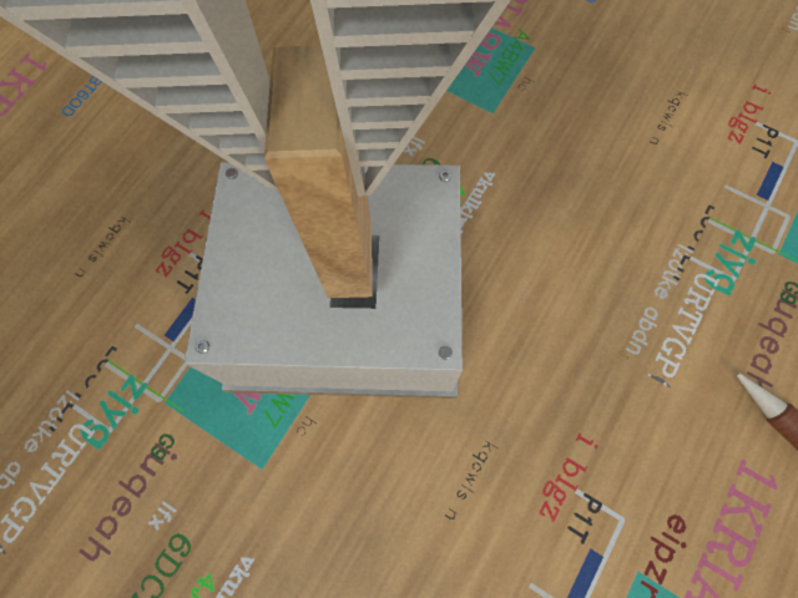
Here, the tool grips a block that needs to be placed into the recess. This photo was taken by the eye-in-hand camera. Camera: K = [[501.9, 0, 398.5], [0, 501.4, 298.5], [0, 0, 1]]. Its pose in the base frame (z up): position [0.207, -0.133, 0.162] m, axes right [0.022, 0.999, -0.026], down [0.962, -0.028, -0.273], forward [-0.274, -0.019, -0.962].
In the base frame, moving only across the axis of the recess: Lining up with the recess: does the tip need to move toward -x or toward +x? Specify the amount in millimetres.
2 mm -x
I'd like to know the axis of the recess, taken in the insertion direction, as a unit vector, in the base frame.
[0.07, 0.00, -1.00]
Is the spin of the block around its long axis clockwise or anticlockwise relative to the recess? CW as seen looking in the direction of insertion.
Anticlockwise
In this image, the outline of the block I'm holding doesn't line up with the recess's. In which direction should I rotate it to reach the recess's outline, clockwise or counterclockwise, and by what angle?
Clockwise, 3°.
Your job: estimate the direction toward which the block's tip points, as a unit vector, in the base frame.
[0.07, 0.00, -1.00]
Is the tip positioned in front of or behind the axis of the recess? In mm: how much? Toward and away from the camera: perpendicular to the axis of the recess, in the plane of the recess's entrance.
2 mm in front
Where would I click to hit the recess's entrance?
(355, 270)
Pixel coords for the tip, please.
(350, 260)
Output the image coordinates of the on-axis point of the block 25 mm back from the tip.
(340, 223)
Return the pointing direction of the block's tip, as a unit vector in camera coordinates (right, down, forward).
[0.02, 0.34, 0.94]
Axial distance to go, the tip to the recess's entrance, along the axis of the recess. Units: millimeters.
12 mm
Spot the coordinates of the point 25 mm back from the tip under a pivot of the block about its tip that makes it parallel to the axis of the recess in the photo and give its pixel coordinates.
(340, 223)
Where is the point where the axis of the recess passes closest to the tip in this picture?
(351, 255)
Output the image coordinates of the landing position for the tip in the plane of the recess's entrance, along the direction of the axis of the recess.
(354, 275)
